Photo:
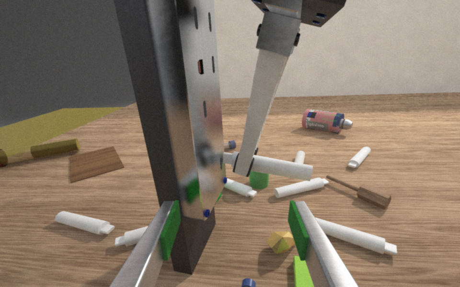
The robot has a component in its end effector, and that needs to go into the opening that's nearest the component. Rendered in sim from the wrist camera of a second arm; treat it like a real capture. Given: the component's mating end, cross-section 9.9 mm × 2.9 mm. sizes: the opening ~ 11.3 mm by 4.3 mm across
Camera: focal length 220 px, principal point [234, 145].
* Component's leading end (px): [223, 157]
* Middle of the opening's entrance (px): [221, 163]
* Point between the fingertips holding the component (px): [243, 166]
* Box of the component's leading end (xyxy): [222, 152, 224, 162]
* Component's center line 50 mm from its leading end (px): [283, 168]
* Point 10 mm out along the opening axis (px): [232, 164]
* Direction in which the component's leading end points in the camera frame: [-0.96, -0.16, 0.22]
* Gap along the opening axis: 0.6 mm
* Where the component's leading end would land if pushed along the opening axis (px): [222, 157]
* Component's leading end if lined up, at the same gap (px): [221, 163]
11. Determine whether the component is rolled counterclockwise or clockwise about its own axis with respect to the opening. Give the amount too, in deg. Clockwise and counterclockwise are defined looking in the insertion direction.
Hard to tell from this view: probably between 23° clockwise and 17° counterclockwise. I'd look again from closer, or from another side.
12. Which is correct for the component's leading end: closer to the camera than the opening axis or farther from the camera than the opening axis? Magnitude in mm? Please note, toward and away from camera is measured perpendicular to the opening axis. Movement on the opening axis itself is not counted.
Can't tell exactly from this view: somewhere between 7.0 mm closer and 5.0 mm farther. A closer look or another angle would help.
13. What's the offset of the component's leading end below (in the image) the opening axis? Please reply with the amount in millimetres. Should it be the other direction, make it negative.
-5.1
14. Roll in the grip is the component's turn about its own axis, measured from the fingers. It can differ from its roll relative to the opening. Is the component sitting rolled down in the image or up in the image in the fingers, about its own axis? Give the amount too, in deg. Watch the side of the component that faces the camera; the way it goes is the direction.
Can't tell exactly from this view: somewhere between 9° up and 31° down. A closer look or another angle would help.
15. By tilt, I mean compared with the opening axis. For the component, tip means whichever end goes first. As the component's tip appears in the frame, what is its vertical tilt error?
Tip tilted up
